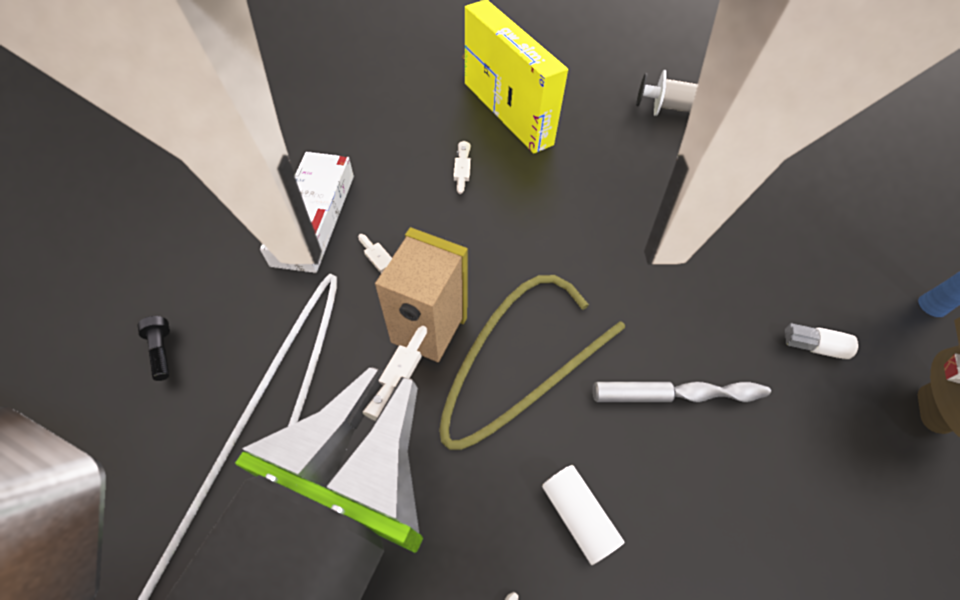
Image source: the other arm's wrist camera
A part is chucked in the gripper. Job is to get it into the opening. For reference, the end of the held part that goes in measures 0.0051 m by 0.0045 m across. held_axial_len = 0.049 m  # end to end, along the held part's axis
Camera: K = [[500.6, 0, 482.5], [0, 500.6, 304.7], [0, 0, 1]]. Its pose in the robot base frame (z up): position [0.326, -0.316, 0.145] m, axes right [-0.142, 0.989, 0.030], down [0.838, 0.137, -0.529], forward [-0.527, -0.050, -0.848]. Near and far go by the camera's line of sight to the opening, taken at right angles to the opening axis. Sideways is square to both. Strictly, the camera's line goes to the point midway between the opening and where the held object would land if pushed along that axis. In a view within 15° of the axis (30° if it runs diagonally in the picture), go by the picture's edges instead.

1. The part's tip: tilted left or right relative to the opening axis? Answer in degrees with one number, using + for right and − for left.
0
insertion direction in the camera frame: [0.40, -0.77, 0.49]
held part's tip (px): (424,327)
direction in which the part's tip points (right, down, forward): [0.40, -0.77, 0.49]
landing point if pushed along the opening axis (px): (426,324)
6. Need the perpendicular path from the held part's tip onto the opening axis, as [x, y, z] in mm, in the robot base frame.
[-2.5, -9.2, 2.0]
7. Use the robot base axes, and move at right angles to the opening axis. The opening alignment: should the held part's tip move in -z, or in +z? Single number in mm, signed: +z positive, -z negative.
2.0
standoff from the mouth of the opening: 2.0 mm
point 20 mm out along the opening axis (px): (387,348)
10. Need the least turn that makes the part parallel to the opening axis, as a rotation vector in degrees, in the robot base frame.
[0, 0, 0]
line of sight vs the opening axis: 65 degrees
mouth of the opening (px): (408,315)
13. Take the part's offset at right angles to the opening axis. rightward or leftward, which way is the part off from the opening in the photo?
rightward
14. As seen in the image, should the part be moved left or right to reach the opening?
Left
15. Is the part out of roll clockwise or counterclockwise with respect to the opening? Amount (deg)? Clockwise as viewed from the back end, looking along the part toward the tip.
Unclear from this view: somewhere between 7 degrees clockwise and 37 degrees counterclockwise. I'd look again from closer, or from another side.
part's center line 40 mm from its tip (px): (382,398)
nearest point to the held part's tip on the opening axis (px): (406,318)
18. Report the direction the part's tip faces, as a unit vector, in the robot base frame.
[-0.96, 0.27, 0.00]
